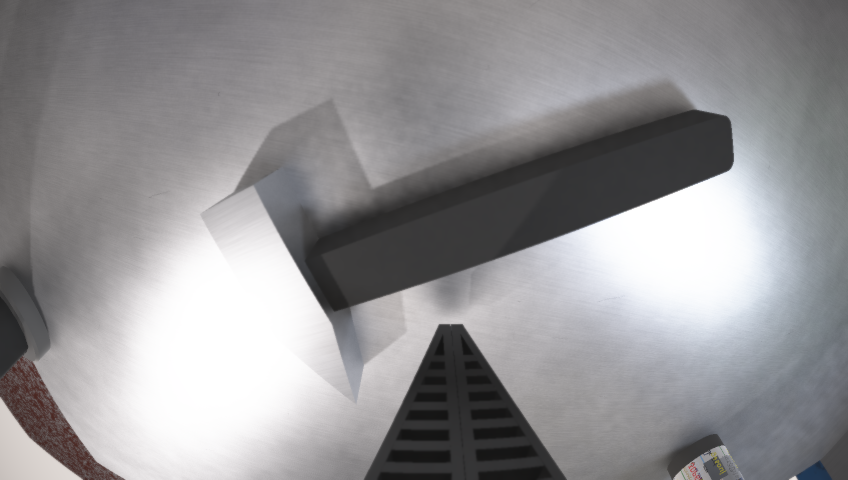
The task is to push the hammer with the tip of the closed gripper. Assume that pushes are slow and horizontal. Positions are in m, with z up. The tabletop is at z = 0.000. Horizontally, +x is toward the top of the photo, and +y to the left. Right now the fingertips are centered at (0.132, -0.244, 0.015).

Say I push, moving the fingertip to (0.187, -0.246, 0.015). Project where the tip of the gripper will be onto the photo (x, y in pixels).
(462, 200)

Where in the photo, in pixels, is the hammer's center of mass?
(314, 273)

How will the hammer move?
It slides, and turns counterclockwise by about 25° (seen from above).
